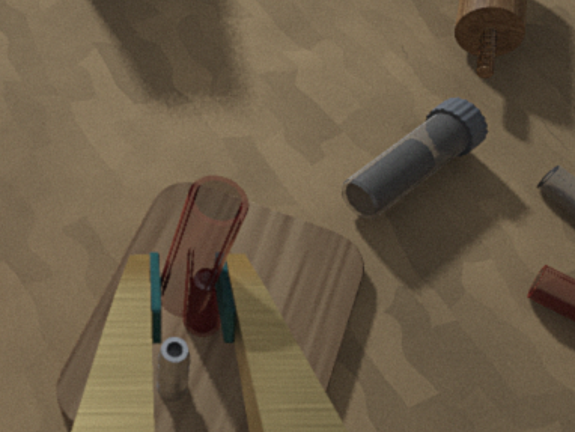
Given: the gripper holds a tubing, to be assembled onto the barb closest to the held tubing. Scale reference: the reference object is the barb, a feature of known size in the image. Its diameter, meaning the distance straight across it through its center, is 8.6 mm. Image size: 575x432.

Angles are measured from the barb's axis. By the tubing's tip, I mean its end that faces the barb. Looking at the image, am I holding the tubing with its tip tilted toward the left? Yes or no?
Yes
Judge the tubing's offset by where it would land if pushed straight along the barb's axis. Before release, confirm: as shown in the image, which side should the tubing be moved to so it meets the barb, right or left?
Left
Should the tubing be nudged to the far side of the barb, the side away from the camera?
Yes
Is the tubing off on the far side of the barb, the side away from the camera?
No
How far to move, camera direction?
1.6 mm away from the camera.
